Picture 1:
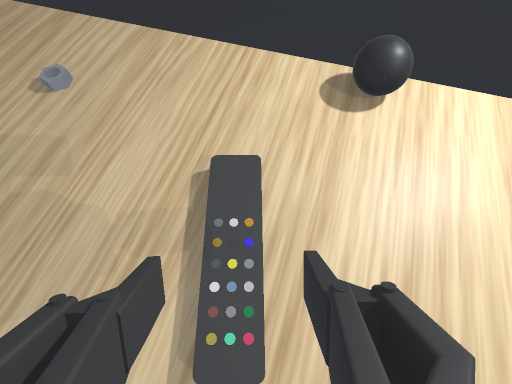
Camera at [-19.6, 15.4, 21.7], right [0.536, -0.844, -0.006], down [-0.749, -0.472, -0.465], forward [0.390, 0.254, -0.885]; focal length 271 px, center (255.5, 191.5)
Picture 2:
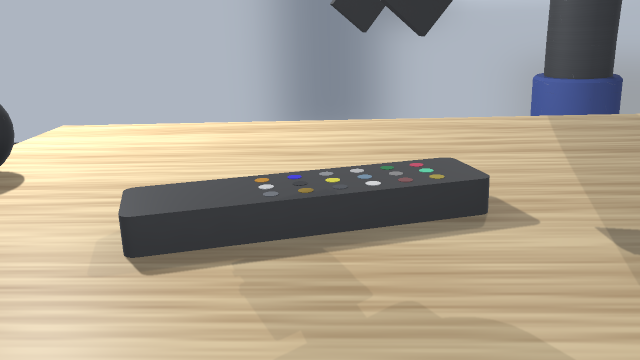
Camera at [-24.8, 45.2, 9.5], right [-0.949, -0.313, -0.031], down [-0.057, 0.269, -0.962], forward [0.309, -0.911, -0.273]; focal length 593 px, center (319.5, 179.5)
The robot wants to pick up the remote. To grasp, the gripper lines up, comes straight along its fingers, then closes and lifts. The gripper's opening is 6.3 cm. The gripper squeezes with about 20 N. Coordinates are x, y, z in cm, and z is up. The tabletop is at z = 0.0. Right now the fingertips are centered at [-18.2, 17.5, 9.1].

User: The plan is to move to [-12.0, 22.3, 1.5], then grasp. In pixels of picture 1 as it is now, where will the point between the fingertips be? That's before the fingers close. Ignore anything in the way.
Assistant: [236, 197]

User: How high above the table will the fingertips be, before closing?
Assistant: 1.5 cm

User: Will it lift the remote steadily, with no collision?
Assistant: Yes

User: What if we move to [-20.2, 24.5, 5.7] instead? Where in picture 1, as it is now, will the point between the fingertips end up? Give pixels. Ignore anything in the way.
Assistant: [122, 252]

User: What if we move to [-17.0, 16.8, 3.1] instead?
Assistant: [261, 284]

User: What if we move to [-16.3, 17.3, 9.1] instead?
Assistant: [260, 243]

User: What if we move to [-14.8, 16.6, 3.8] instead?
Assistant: [280, 254]

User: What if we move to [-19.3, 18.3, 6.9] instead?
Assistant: [212, 294]

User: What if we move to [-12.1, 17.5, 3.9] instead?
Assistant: [288, 215]
